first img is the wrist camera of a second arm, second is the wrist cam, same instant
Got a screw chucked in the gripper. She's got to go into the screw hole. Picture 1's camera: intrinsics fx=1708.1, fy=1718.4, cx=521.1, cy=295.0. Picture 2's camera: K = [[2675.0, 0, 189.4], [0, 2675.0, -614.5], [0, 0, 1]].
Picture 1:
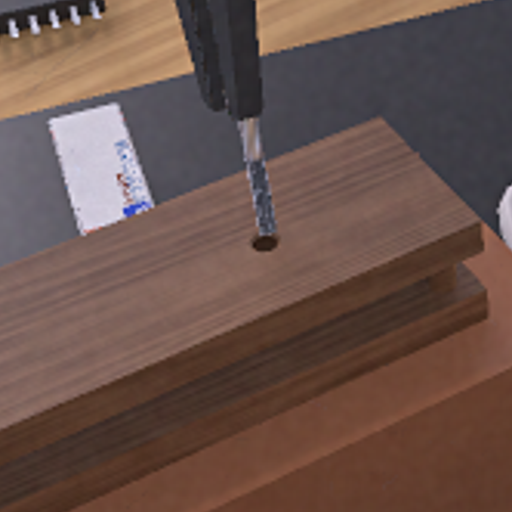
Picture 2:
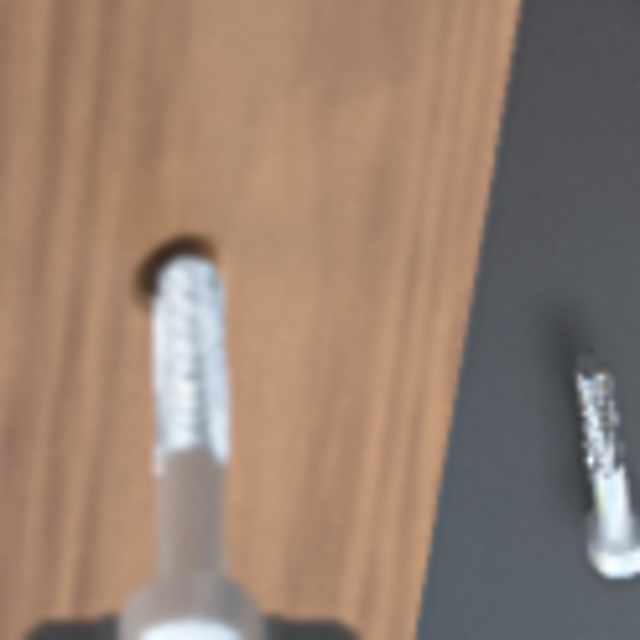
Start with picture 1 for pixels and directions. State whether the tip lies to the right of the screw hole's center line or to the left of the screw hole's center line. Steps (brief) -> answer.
Tip at (268,231), screw hole at (264,241)
Gap along the axis ≈ 1.6 mm
Pushed straight in, it lands at (269,239)
Its miss has a component of 5.3 px to the right
Scale that way ≈ 6.24 px/mm
Offset = 5.3 / 6.24 = 0.8 mm
So: Right

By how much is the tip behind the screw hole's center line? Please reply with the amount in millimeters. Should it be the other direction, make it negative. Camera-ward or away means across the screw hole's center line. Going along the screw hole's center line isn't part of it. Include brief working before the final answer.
Picture 1: tip at (268,231), screw hole at (264,241)
Picture 2: tip at (191,284), screw hole at (181,275)
Let g be the gap along the axis, d the offset away from picture 1's camera, and s the offset to the right in picture 1
s ≈ 0.8 mm
In picture 1 it looks 1.5 mm out along the axis: 0.77 g + 0.63 d = 1.5
In picture 2 it looks 0.6 mm out along the axis: 0.74 g - 0.44 d - 0.5 s = 0.6
Solving: g = 1.6 mm, d = 0.4 mm
So: 0.4

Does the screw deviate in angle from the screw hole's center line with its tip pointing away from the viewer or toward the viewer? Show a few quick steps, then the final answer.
If it were straight, the screw would be seen about 51° from end-on
It's seen about 71° from end-on
Its rear end leans 71 - 51 = 20° away from the viewer, so its tip points toward the viewer
So: Toward
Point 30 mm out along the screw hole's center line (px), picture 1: (235,88)
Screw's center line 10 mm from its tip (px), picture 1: (257,172)
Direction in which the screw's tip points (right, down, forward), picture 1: [0.12, 0.92, 0.38]
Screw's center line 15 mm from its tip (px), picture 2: (191,514)
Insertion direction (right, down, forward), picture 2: [-0.32, -0.43, 0.85]
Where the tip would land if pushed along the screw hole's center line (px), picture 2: (181,260)
